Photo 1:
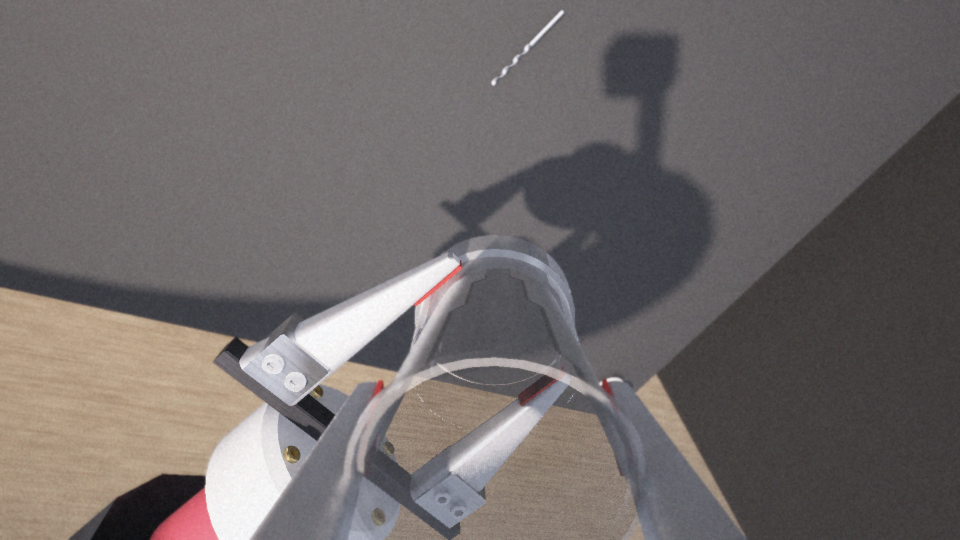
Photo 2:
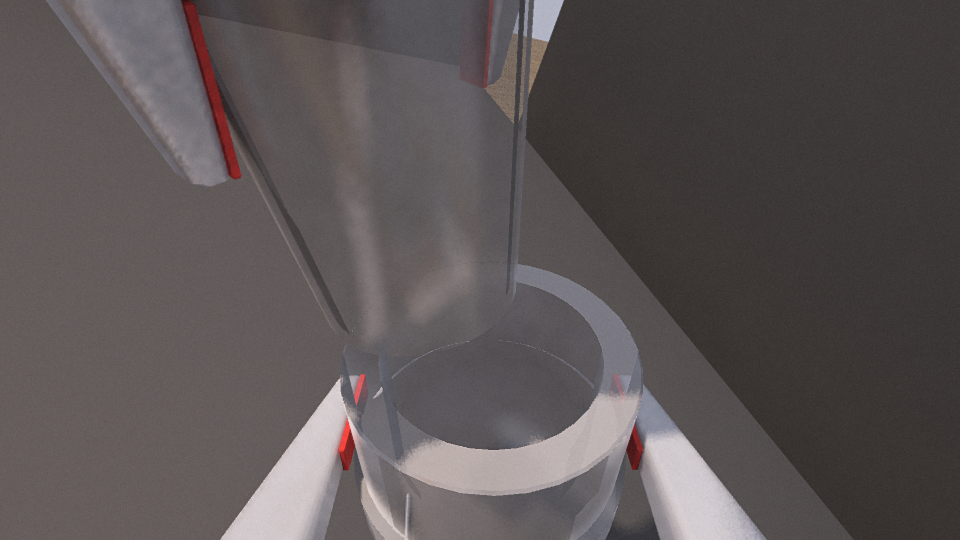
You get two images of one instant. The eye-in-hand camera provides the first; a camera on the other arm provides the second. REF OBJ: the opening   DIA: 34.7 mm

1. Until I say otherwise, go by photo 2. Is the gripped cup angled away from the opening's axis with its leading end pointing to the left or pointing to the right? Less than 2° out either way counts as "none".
right
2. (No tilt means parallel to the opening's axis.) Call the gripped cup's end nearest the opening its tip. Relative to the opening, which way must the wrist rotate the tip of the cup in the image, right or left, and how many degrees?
Left, 5 degrees
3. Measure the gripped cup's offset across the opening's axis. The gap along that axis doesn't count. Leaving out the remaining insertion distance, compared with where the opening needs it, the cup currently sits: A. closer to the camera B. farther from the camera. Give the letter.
B
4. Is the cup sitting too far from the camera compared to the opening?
Yes
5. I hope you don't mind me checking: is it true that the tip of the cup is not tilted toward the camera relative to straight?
No
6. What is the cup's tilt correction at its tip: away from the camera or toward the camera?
The tip needs 3° away from the camera.
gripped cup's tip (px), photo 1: [497, 328]
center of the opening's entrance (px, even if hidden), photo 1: [495, 369]
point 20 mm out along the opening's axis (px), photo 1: [495, 424]
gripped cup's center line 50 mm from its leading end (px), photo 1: [494, 482]
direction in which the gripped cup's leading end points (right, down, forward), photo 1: [0.04, -0.35, 0.93]
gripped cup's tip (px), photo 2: [421, 288]
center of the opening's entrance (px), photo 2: [490, 349]
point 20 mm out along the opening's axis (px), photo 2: [493, 245]
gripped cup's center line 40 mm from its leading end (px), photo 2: [368, 28]
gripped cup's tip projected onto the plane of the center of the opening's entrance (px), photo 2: [423, 305]
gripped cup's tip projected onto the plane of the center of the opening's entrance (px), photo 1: [497, 320]
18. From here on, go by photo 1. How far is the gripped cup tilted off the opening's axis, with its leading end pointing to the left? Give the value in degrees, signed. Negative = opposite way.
-1
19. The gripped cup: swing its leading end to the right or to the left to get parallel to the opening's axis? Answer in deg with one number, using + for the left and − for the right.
1
